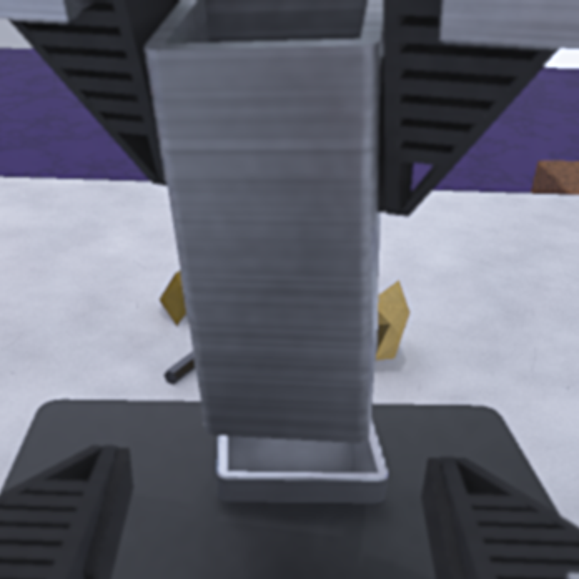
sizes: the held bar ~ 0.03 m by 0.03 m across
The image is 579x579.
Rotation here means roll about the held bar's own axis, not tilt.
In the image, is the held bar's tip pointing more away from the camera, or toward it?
away
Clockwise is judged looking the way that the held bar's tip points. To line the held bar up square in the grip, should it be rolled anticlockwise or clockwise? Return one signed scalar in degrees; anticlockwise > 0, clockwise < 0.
-14
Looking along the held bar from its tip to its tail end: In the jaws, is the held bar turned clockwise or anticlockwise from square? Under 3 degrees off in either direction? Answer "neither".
clockwise
